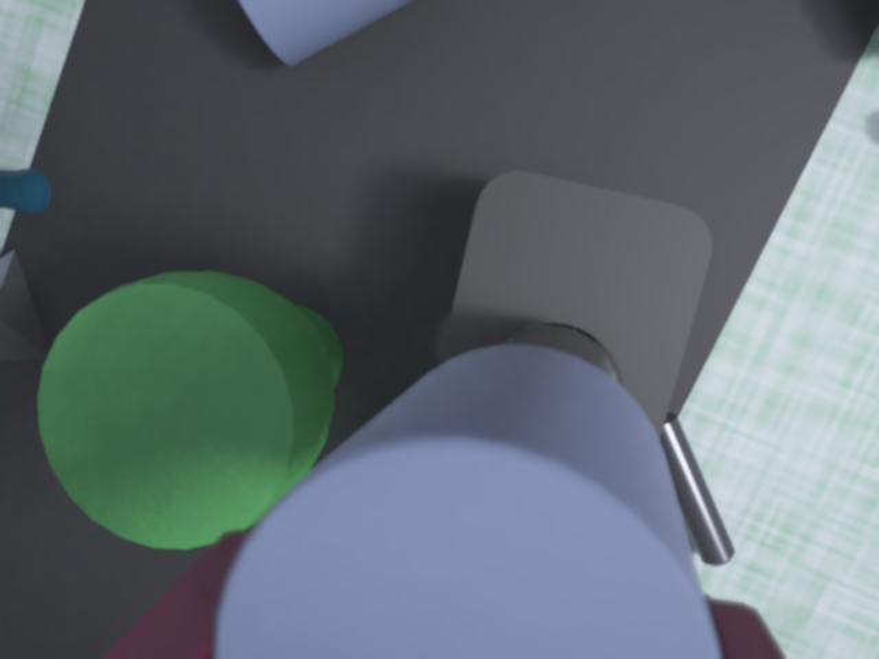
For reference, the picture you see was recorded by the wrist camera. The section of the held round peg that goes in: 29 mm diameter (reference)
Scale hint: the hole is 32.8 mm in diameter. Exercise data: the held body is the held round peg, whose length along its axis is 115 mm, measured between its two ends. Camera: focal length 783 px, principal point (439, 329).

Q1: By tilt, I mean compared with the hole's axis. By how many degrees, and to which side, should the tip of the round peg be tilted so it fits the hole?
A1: 4° to the left

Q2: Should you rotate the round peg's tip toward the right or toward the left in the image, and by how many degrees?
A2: Toward the left, 4°

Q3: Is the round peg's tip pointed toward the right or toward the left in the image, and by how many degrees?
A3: Toward the right, 4°

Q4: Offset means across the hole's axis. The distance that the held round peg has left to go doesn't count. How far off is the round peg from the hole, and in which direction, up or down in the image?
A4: 2 mm up
